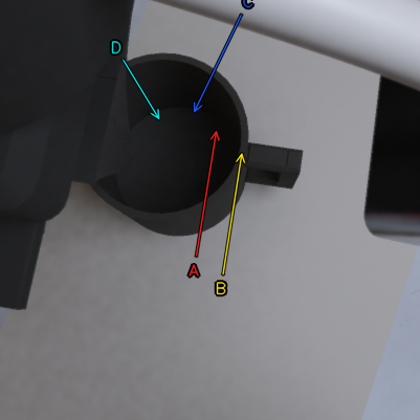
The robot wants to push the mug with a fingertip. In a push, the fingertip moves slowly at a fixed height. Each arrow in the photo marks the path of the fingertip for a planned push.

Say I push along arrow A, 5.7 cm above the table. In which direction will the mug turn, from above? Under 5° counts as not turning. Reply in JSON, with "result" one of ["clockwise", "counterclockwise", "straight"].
{"result": "counterclockwise"}
